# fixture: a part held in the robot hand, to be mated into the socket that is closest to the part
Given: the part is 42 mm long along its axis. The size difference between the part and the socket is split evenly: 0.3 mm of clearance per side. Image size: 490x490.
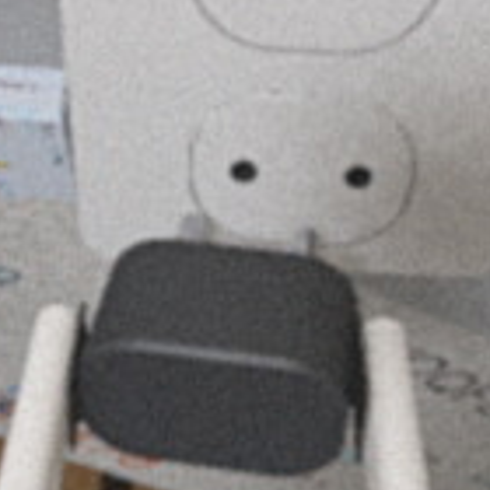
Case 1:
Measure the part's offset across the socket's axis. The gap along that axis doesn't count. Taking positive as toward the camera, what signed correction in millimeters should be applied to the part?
+8.0 mm

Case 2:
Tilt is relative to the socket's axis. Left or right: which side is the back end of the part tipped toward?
Left

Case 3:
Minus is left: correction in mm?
8.0 mm

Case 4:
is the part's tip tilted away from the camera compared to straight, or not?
no

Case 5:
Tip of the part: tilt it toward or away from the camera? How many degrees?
Away, 2°
